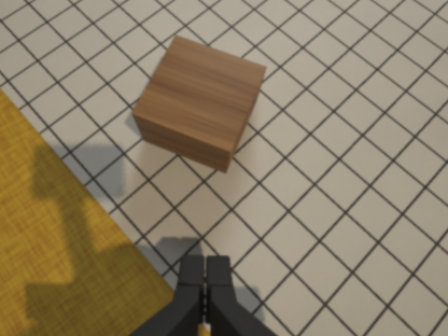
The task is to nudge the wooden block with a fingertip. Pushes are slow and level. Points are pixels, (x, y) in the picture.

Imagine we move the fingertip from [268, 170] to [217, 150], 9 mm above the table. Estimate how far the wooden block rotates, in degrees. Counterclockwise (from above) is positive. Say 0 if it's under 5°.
-20
